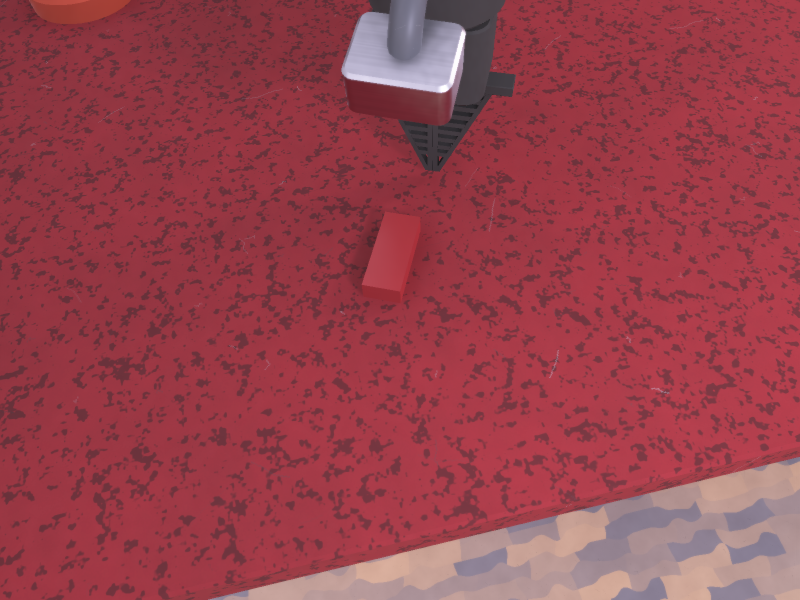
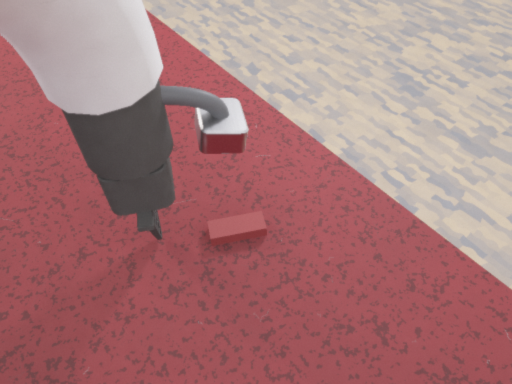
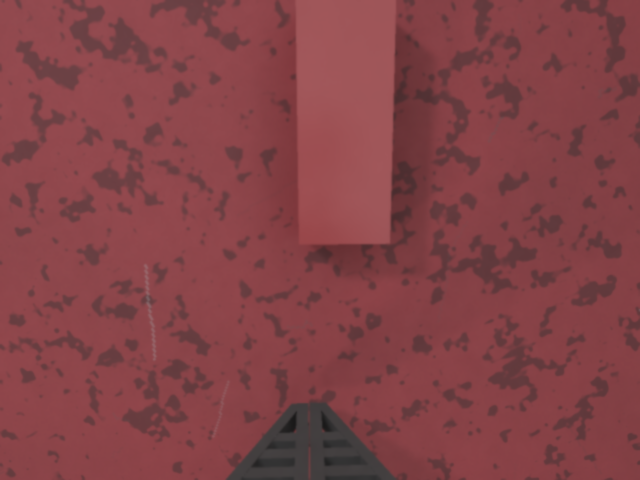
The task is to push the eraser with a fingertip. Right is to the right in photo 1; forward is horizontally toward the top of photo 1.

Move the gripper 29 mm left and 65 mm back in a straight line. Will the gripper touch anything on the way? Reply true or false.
true
